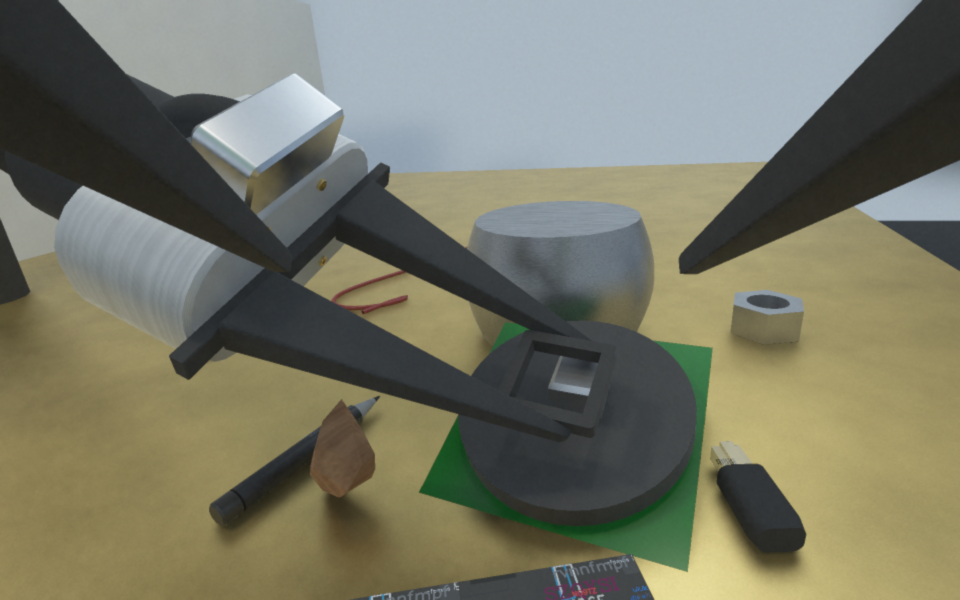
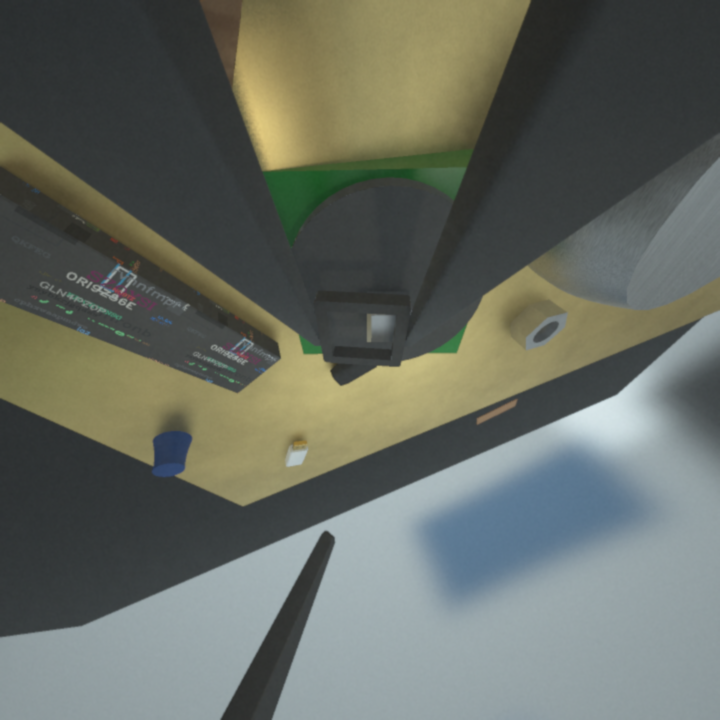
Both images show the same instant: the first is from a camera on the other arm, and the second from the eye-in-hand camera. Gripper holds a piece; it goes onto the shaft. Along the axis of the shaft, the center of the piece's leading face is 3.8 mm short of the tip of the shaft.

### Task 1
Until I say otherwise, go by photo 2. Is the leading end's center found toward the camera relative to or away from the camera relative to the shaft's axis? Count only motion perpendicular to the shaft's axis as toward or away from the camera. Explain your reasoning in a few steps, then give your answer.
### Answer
Photo 2: leading end at (363, 326), shaft at (388, 329)
Photo 1: leading end at (557, 385), shaft at (578, 370)
Let g be the gap along the axis, d the offset away from photo 2's camera, and s the offset to the right in photo 2
s ≈ -12.0 mm
In photo 2 it looks -2.4 mm out along the axis: 0.66 g + 0.75 d + 0.05 s = -2.4
In photo 1 it looks -4.8 mm out along the axis: 0.67 g - 0.21 d + 0.71 s = -4.8
Solving: g = 3.8 mm, d = -5.7 mm
Answer: Toward
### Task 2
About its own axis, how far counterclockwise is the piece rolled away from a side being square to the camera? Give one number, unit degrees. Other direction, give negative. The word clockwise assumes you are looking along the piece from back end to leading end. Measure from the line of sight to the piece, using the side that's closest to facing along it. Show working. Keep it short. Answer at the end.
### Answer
Across its leading end, its midline runs from (321, 324) to (405, 329)
Square to the camera, that would run from (321, 321) to (404, 331)
So it's rolled about 5° counterclockwise
Answer: 5
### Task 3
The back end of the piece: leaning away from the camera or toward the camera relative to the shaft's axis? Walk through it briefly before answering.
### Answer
If it were straight, the piece would be seen about 41° from end-on
It's seen about 44° from end-on
Its back end leans 44 - 41 = 3° away from the camera, so its leading end points toward the camera
Answer: Away
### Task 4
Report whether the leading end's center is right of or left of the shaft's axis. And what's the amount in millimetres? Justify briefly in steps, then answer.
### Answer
Leading end at (363, 326), shaft at (388, 329)
Gap along the axis ≈ 3.8 mm
Pushed straight on, it lands at (363, 321)
Its miss has a component of 25.2 px left
Scale that way ≈ 2.11 px/mm
Offset = 25.2 / 2.11 = 11.9 mm
Answer: 11.9 mm left
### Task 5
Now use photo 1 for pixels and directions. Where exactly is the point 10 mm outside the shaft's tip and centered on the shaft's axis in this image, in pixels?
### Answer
(576, 353)
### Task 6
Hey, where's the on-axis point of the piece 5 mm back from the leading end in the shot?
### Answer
(556, 377)
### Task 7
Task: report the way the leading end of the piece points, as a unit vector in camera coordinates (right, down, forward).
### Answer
[0.19, 0.69, 0.69]
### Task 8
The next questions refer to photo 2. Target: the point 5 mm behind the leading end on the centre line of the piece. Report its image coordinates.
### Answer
(362, 334)
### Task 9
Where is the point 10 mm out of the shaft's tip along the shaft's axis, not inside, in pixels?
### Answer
(390, 343)
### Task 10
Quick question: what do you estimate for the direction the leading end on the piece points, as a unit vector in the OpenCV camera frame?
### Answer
[0.09, -0.77, 0.63]
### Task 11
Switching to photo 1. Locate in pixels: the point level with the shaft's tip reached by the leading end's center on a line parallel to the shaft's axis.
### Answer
(558, 391)
